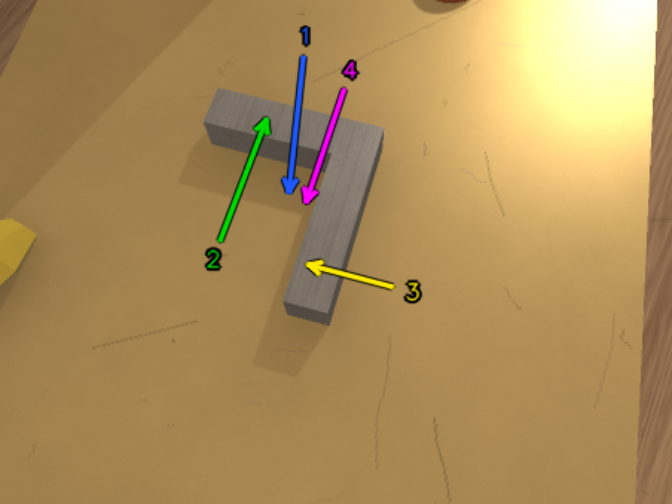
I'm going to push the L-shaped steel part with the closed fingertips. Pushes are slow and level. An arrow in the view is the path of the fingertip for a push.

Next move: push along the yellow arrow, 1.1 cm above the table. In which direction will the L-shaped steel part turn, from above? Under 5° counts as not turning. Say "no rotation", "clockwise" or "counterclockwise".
clockwise
